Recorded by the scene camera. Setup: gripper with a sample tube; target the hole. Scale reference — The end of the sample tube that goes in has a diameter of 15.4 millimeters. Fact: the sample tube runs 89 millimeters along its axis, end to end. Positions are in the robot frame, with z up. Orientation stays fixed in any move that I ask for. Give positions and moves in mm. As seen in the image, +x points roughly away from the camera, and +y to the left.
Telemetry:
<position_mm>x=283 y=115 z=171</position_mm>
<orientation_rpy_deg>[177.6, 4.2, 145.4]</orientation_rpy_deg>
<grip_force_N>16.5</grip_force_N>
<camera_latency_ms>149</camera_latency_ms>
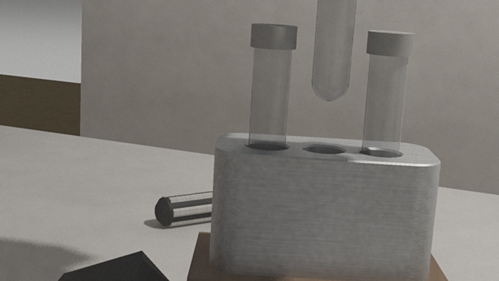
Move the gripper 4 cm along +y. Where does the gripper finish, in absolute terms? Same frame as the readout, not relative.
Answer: x=283 y=155 z=171
